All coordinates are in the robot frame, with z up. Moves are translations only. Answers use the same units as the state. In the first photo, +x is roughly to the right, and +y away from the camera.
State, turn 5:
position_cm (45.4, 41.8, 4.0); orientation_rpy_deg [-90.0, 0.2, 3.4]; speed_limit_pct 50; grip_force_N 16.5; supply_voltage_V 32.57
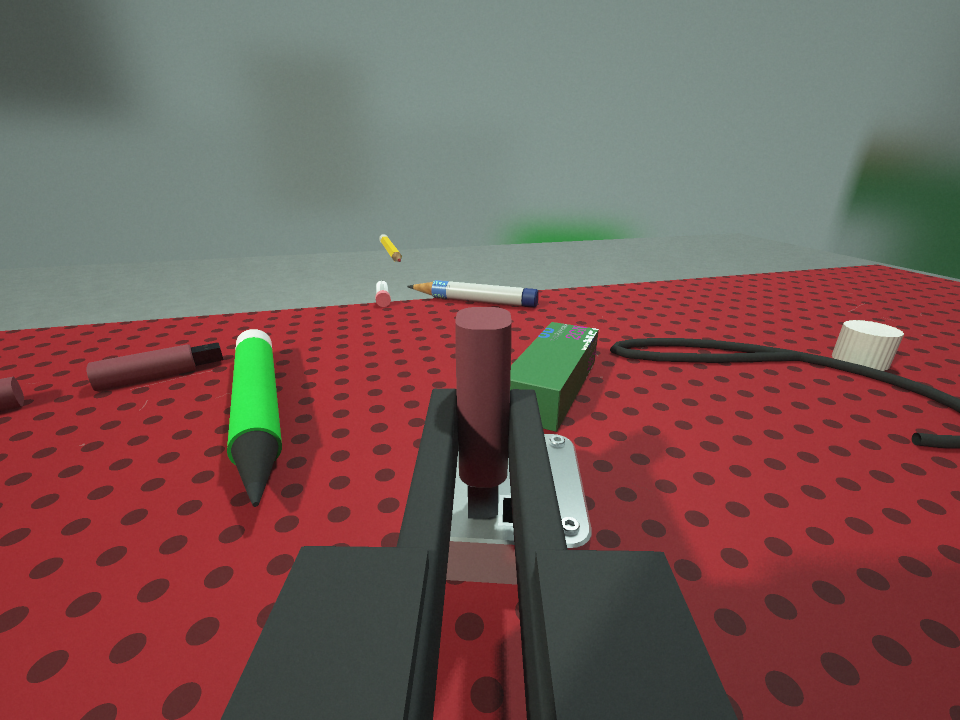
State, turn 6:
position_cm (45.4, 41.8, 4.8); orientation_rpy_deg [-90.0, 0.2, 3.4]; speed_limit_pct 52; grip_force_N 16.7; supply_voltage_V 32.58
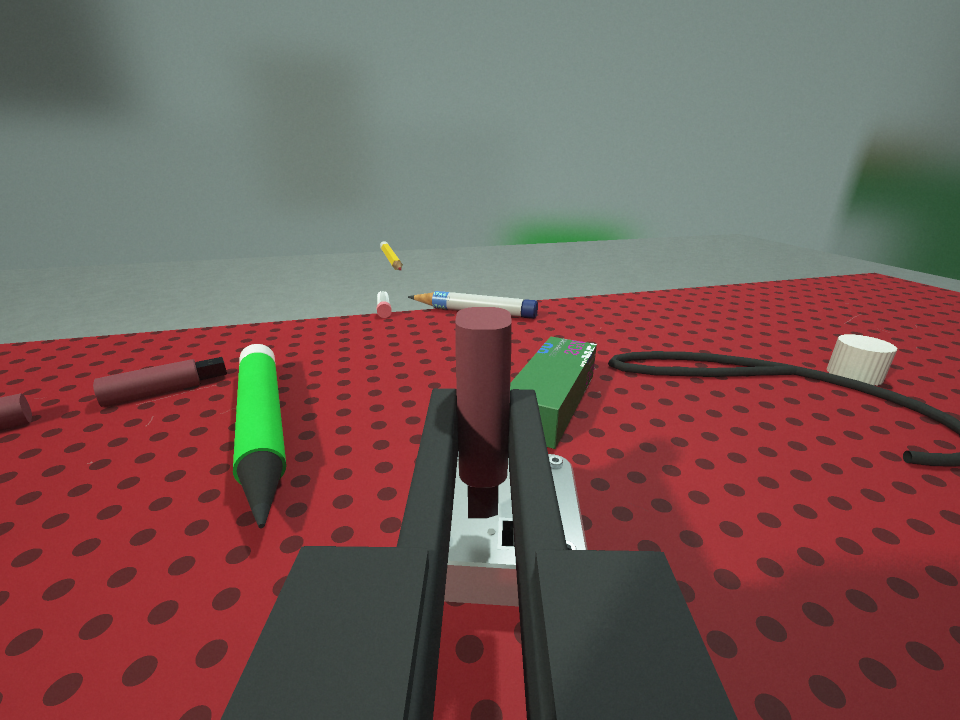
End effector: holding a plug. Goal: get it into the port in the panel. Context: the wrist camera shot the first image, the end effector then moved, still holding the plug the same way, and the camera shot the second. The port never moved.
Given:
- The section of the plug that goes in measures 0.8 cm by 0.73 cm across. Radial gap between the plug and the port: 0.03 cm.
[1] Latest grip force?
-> 16.7 N

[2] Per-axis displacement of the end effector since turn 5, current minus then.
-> (0.0, 0.0, 0.8)

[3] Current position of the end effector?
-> (45.4, 41.8, 4.8)
